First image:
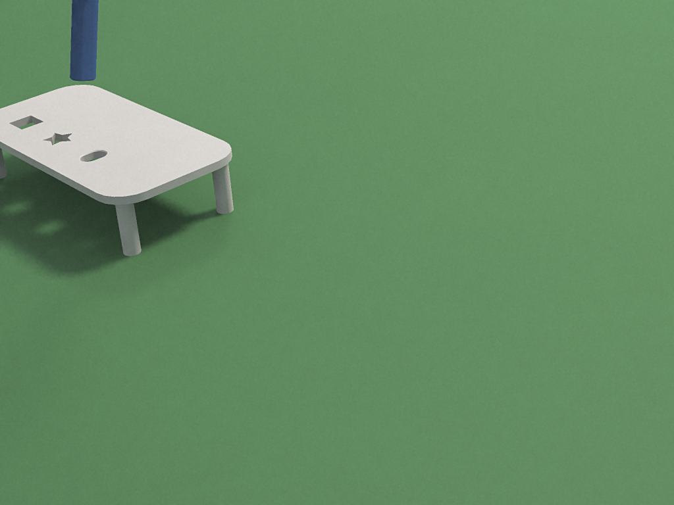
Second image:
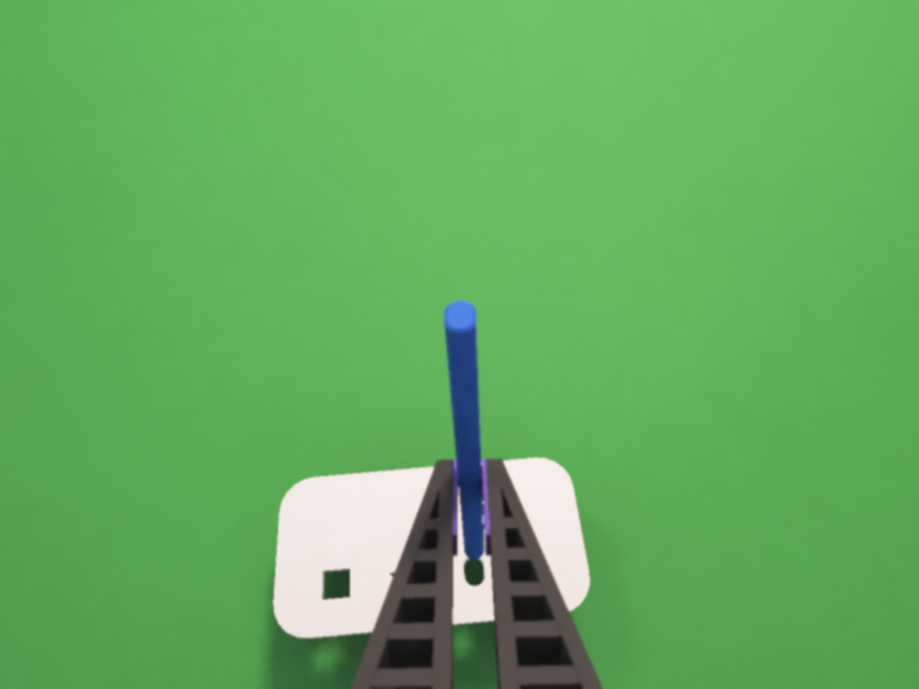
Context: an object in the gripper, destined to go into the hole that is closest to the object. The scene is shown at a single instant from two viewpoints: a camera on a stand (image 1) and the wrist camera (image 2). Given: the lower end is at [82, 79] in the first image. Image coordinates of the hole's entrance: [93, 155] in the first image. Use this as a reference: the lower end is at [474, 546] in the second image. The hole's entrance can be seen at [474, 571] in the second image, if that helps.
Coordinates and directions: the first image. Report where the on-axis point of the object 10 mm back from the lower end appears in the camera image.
[83, 43]

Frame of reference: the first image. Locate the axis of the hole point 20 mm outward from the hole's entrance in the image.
[81, 91]

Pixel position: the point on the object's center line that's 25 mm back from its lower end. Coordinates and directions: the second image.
[470, 490]

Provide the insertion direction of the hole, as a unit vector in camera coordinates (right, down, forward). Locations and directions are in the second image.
[0.02, 0.53, 0.85]

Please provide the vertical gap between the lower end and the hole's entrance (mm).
23

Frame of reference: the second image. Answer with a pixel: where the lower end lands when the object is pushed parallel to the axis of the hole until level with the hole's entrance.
[473, 567]

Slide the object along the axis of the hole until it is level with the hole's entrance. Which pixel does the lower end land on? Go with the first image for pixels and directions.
[96, 154]

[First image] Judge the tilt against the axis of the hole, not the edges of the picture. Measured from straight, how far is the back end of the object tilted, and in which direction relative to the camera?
7°, away from the camera

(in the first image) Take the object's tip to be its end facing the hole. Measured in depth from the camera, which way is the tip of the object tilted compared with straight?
Toward the camera

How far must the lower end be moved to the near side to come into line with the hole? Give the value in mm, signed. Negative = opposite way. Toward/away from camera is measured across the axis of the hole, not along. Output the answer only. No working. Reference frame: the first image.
0

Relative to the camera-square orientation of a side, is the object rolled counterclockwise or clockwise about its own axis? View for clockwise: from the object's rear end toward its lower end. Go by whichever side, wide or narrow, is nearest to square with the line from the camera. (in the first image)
Counterclockwise

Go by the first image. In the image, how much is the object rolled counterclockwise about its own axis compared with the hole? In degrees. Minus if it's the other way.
-4

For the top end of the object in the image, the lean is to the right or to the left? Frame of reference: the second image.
left

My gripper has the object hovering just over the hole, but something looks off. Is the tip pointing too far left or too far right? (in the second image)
Too far right.
